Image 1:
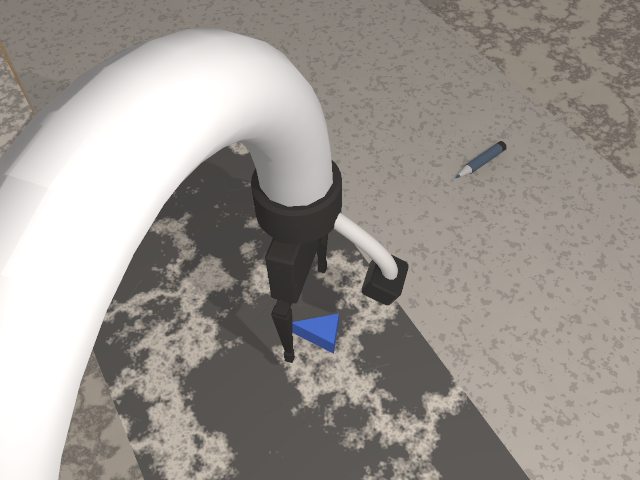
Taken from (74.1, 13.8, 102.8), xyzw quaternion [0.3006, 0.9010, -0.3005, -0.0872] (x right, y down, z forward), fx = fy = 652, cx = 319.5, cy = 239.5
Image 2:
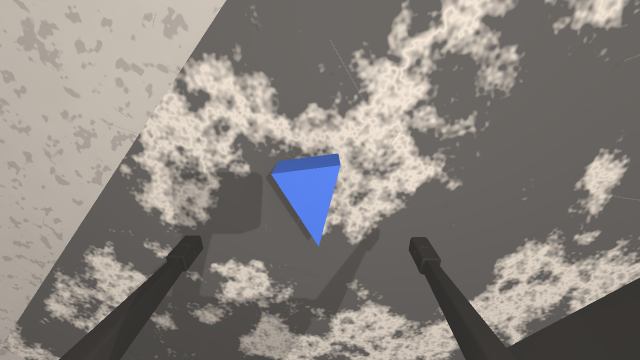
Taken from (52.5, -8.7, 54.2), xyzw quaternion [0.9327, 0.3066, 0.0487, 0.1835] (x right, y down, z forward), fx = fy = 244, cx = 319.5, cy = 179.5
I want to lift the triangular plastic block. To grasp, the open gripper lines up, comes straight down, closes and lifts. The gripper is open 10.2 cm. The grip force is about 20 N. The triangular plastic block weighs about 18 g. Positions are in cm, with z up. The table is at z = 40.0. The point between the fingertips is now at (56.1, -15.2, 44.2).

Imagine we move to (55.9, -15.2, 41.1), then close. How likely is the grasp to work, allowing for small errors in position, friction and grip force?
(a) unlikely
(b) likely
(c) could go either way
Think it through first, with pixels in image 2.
Open fingertips: (223, 210) and (391, 211)
Their height above the table: 1.1 cm
Way in: clear.
The fingers overlap it by 1.2 cm from their tips.
Width at the pads: 1.4 cm
Once gripped, the pads press on it about 20° from head-on.
Weight: about 18 g
Center of mass: (311, 189), 1.5 cm horizontally from the middle of where it's gripped
The pads can hold that.
Answer: b

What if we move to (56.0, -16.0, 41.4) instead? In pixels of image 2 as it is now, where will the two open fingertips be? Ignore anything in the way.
(216, 223) and (384, 224)

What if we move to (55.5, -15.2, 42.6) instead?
(205, 219) and (391, 220)

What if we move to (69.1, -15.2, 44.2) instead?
(396, 350) and (569, 353)
